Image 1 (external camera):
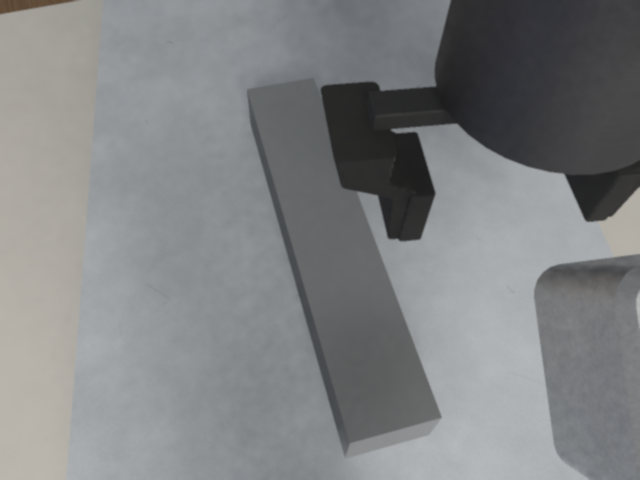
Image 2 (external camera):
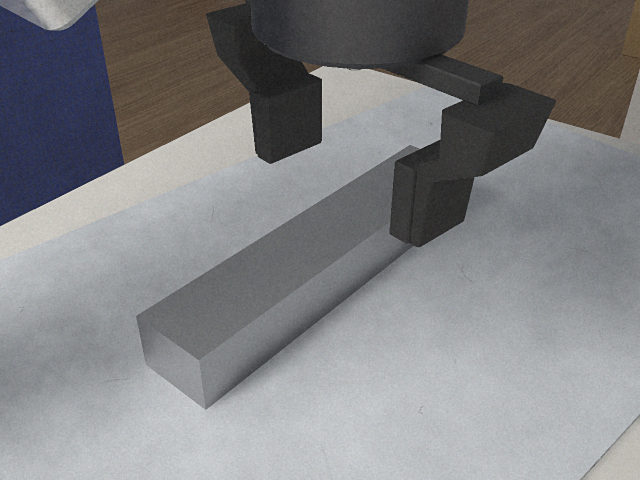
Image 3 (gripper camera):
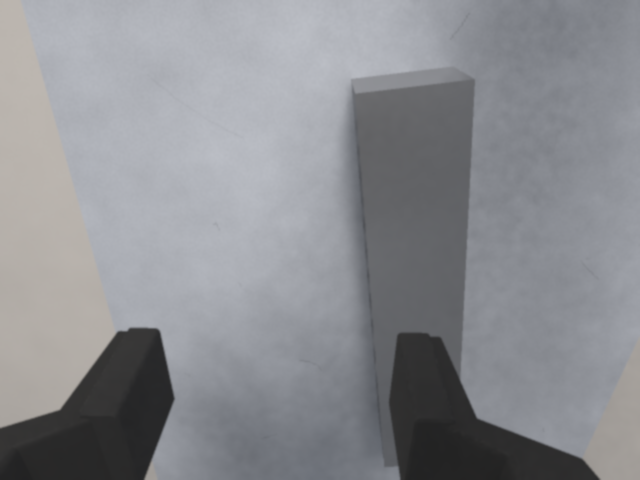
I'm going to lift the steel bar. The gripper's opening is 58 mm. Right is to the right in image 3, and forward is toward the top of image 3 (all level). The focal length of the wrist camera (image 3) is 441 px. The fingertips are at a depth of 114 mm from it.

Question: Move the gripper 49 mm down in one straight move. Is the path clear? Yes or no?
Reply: Yes
